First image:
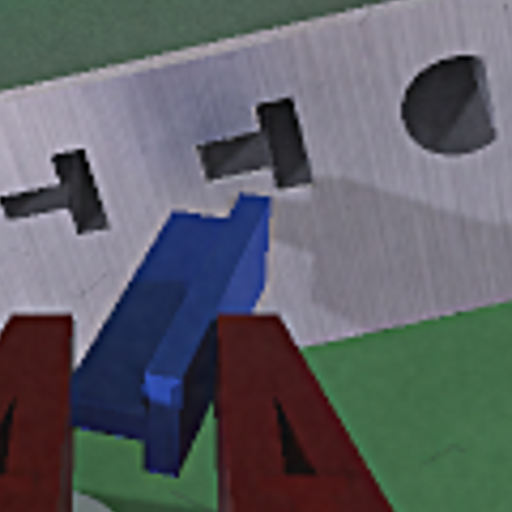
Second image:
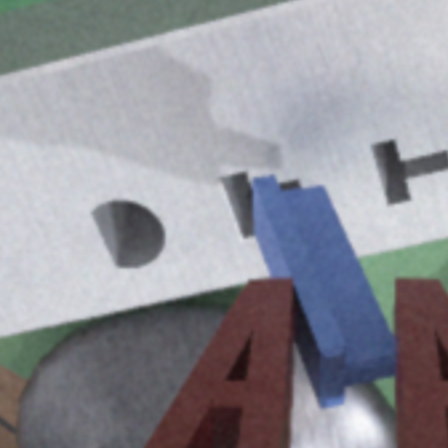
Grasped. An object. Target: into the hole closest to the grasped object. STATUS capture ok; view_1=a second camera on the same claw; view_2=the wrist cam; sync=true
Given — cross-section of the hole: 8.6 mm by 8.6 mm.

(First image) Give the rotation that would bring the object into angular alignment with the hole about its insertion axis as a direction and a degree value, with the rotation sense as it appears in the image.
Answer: anticlockwise 15 deg
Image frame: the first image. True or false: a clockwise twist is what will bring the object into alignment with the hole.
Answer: False
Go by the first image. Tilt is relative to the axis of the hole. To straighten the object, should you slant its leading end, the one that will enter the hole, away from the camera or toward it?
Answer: toward
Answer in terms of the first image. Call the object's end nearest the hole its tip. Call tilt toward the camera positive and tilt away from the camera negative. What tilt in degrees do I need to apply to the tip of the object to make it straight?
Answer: +9°
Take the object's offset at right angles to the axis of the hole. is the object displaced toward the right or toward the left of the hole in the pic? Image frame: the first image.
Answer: toward the left
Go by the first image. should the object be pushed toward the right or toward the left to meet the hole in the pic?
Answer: toward the right
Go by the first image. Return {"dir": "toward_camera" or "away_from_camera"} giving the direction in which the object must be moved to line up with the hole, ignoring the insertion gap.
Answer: {"dir": "toward_camera"}
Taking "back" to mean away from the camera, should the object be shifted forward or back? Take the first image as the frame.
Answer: forward
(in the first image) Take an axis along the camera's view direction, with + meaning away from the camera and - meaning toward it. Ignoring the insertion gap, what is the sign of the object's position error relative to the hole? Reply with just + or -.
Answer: +
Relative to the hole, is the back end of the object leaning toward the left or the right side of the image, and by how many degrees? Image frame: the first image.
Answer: Toward the left side, 16 degrees
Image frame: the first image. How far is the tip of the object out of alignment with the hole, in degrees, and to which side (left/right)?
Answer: 16 degrees, right
